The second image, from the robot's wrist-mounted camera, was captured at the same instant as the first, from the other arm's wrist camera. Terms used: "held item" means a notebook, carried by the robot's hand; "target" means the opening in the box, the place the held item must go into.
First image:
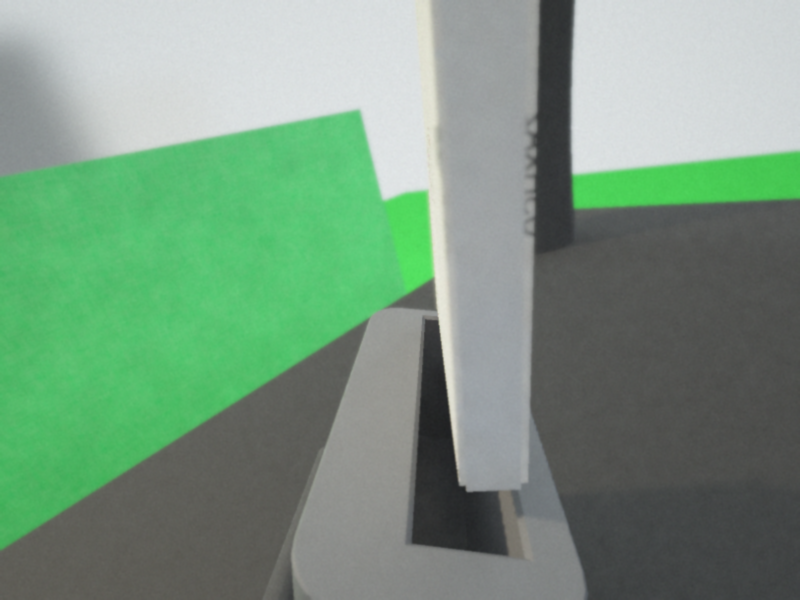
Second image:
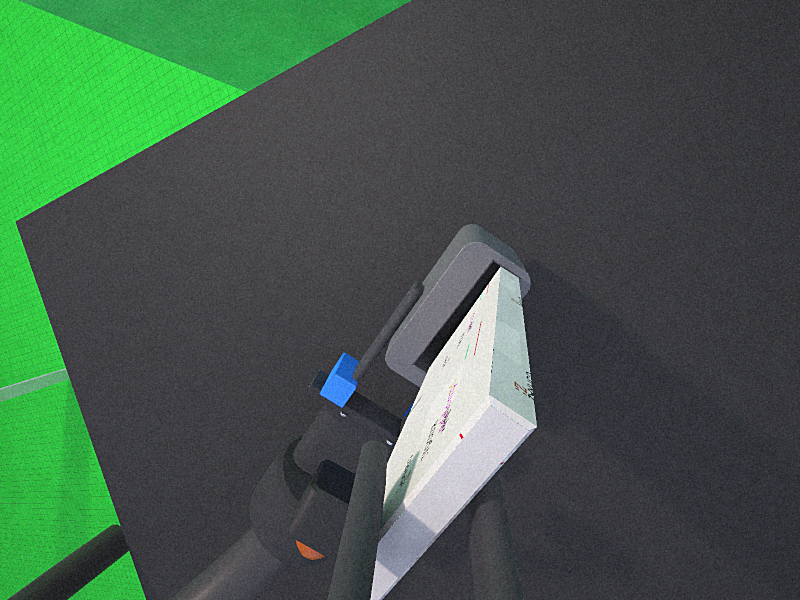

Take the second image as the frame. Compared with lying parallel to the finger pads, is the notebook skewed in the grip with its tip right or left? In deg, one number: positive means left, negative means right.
-11
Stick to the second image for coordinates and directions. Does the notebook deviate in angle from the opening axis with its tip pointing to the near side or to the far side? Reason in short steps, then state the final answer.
Tip at [471, 324]
50 mm back along its center line: [460, 365]
If it were straight, that would be at [477, 377]
The difference has a component of 12.3 px to the near side
At about 2.27 px/mm, that's 12.3 / 2.27 = 5.4 mm
Its tail end leans asin(5.4 / 50) = 6° that way, so its tip points to the far side
Final answer: far side
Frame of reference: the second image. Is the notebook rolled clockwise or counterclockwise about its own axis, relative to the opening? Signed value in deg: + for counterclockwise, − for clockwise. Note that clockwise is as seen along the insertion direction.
3
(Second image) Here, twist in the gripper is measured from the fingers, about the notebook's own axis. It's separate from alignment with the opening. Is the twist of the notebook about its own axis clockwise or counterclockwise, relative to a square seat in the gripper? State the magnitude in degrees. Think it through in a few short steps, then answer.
Across its tip, its midline runs from [465, 320] to [478, 328]
Square in the fingers, that would run from [463, 323] to [479, 325]
So it's rolled about 27° clockwise
Final answer: clockwise, 27 deg
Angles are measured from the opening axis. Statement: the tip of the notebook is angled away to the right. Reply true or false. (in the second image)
true
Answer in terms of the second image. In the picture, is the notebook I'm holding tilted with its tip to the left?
No
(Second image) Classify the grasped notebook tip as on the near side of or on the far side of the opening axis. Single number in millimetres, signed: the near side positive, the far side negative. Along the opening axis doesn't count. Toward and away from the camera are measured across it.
1.4
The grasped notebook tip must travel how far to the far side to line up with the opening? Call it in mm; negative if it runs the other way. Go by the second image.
1.4
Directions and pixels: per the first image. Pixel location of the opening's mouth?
[456, 390]
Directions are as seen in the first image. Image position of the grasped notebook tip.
[467, 369]
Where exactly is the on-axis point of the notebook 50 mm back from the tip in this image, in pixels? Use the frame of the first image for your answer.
[456, 127]
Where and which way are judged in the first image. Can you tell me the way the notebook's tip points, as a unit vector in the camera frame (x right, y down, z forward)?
[0.11, 0.92, 0.37]
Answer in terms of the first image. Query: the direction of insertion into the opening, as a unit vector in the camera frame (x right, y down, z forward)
[-0.06, 0.92, 0.39]
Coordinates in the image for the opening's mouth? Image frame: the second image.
[463, 324]
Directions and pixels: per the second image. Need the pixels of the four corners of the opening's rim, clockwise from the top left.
[493, 261], [520, 279], [437, 380], [413, 365]
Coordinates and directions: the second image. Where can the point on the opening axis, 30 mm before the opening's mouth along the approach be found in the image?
[465, 352]
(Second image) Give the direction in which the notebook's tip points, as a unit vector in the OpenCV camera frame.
[0.26, -0.24, 0.93]
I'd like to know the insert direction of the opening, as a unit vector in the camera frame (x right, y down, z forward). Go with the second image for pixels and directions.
[0.13, -0.34, 0.93]
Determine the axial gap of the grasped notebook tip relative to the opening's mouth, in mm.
3.3 mm
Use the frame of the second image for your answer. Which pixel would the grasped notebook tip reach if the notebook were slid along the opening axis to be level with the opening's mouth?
[471, 321]
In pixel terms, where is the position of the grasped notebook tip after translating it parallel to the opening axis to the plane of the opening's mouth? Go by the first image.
[465, 381]
